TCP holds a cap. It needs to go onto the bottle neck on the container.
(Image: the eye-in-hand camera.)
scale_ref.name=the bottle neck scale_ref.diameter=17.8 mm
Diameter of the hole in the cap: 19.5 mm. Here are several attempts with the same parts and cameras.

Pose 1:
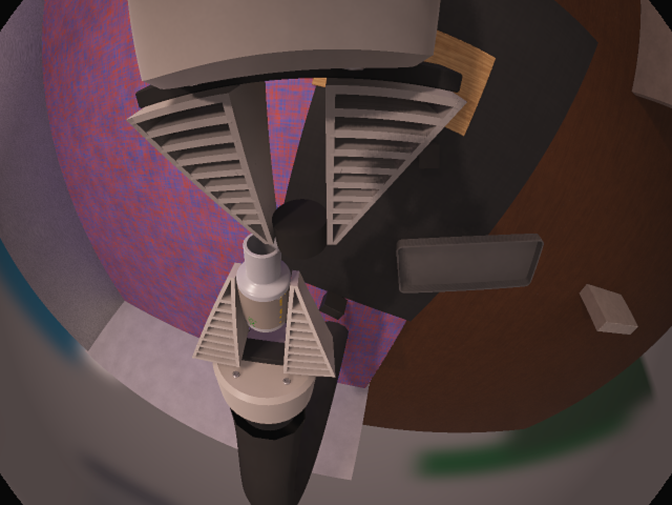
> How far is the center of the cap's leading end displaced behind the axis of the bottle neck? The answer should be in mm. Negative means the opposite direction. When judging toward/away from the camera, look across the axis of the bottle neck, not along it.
0
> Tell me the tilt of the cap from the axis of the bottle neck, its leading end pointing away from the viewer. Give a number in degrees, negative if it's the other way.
+4
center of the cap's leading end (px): (302, 239)
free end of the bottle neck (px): (262, 243)
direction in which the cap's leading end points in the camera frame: [-0.02, 0.65, 0.76]
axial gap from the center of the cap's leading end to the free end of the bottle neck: 3 mm

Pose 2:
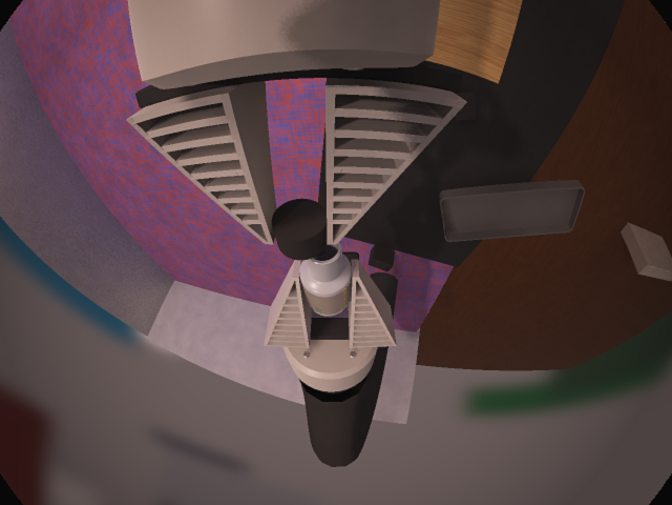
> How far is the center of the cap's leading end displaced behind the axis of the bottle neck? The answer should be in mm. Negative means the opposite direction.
+2
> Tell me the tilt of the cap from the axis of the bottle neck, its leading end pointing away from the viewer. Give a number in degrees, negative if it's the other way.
-2
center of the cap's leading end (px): (302, 239)
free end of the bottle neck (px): (323, 247)
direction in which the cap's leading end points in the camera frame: [-0.01, 0.56, 0.83]
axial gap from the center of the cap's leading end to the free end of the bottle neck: 7 mm

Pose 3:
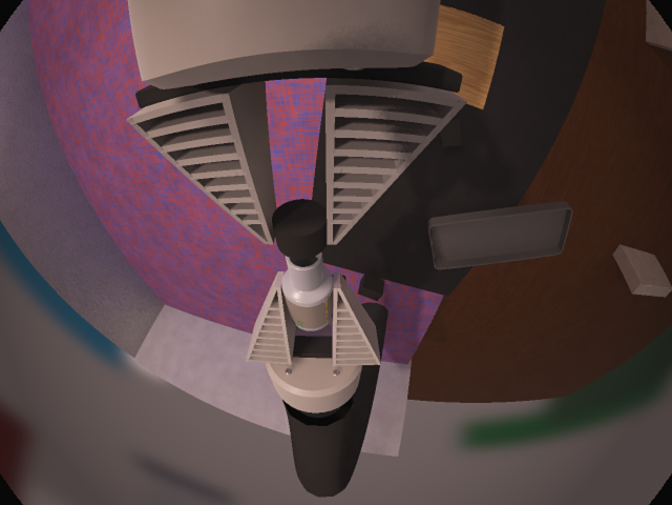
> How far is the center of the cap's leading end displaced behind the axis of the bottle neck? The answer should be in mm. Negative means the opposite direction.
0
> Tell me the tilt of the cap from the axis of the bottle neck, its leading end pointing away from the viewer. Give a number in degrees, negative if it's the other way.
0
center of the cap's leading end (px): (302, 239)
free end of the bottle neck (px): (304, 254)
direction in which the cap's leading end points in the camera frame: [-0.02, 0.65, 0.76]
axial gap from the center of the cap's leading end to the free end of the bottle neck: 11 mm

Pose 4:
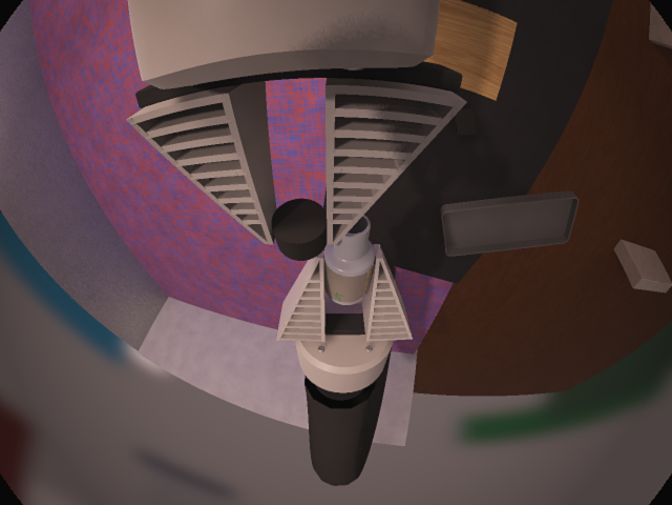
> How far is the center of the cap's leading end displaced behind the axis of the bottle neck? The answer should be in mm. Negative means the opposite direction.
-12
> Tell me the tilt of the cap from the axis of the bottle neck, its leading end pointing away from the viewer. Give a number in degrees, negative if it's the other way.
+9
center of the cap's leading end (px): (302, 238)
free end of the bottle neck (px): (352, 222)
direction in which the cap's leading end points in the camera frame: [-0.02, 0.49, 0.87]
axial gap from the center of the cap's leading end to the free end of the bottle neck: 2 mm

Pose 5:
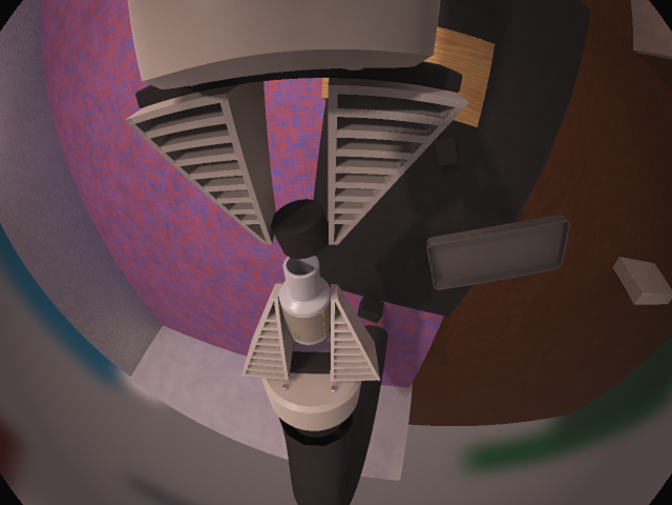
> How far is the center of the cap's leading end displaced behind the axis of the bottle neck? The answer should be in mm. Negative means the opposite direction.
+1
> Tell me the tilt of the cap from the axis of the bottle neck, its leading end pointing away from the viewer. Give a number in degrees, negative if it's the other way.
+1
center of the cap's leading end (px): (305, 240)
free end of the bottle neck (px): (301, 264)
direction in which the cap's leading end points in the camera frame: [0.20, 0.66, 0.72]
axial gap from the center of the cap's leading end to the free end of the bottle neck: 14 mm

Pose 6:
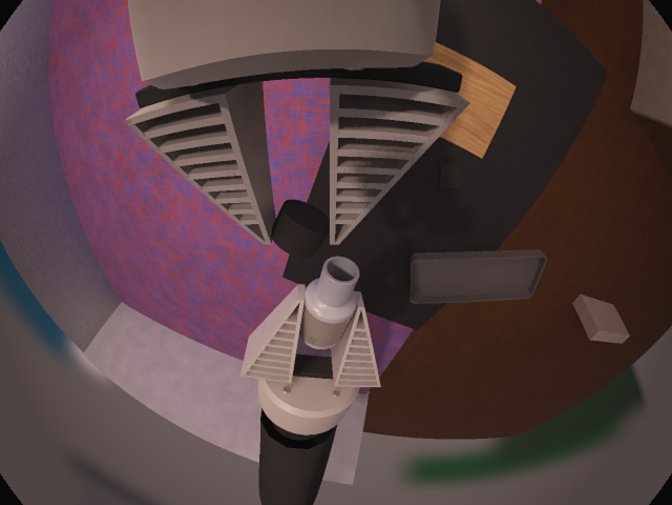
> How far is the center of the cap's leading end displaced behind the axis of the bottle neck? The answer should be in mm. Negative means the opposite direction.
+1
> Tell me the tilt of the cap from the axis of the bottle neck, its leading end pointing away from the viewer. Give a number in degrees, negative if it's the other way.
-11
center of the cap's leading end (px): (294, 240)
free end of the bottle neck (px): (341, 269)
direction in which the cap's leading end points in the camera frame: [-0.49, 0.73, 0.48]
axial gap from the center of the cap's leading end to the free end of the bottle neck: 10 mm

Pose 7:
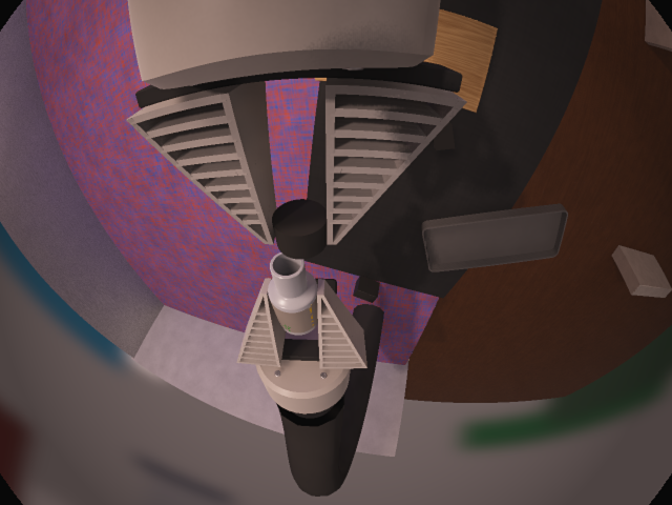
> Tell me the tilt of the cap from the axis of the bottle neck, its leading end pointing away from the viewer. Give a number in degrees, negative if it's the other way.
0
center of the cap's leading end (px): (302, 239)
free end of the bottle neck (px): (286, 263)
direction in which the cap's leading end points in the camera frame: [-0.02, 0.65, 0.76]
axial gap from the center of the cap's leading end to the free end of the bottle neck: 17 mm

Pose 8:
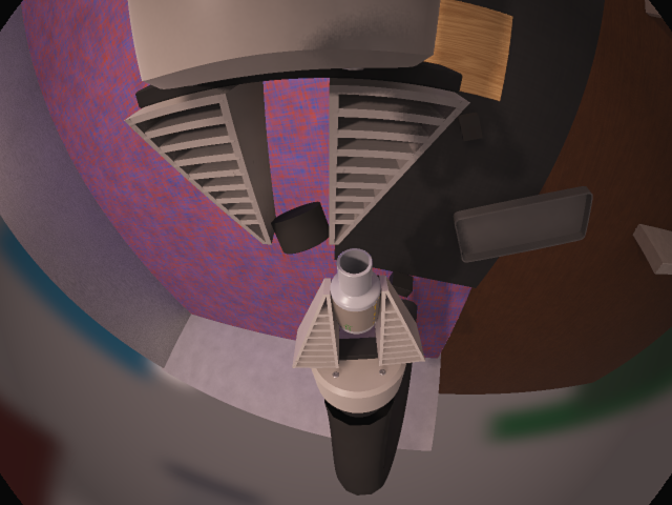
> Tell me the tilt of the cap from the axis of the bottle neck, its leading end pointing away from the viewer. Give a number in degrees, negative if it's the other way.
-28
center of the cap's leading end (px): (307, 241)
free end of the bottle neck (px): (354, 261)
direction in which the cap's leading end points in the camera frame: [0.33, 0.87, 0.36]
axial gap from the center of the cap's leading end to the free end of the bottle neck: 18 mm
